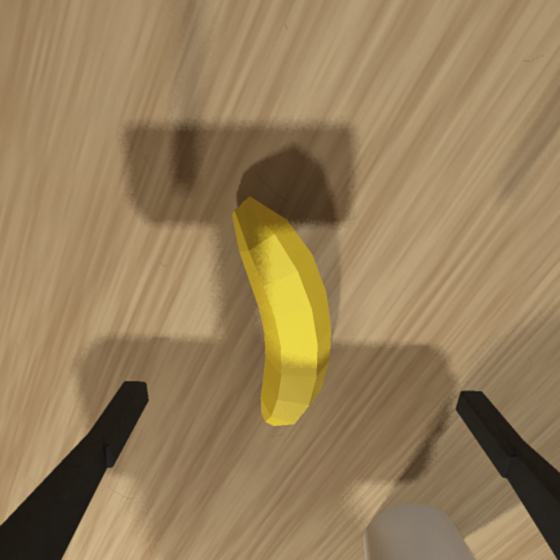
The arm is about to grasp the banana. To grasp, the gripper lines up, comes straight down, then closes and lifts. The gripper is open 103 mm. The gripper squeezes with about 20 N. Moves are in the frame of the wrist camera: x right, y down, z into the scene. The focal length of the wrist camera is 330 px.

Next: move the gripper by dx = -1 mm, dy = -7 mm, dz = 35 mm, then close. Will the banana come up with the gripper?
Yes

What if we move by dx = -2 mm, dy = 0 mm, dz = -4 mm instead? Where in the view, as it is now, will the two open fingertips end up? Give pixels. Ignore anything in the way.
(137, 395) and (457, 404)

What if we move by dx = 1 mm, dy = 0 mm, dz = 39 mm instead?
(186, 362) and (414, 368)
